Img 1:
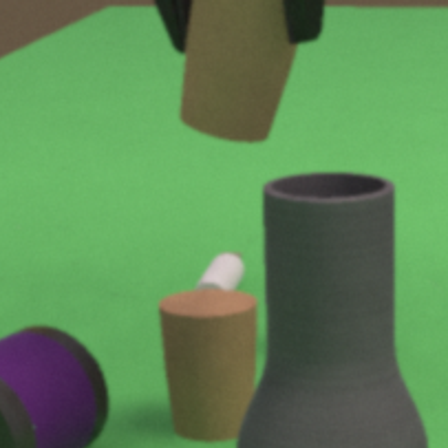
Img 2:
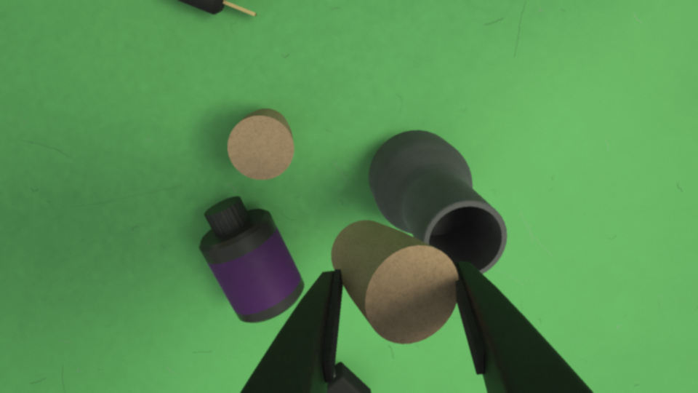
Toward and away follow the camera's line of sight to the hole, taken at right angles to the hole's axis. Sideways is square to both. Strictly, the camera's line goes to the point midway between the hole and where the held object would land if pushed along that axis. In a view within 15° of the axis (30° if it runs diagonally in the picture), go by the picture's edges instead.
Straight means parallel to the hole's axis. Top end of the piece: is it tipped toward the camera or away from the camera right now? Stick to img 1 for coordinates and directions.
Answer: toward

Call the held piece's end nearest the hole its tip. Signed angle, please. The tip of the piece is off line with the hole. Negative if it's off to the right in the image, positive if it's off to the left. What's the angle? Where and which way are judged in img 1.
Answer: 14.0°

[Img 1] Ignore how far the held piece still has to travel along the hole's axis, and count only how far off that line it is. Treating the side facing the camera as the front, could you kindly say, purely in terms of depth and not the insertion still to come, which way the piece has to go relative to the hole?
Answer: Toward the front

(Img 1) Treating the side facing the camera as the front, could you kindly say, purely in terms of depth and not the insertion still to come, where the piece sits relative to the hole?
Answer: Behind it

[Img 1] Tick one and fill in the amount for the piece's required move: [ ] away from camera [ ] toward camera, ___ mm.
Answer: Toward camera, 30.6 mm

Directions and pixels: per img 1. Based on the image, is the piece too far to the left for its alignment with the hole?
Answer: Yes
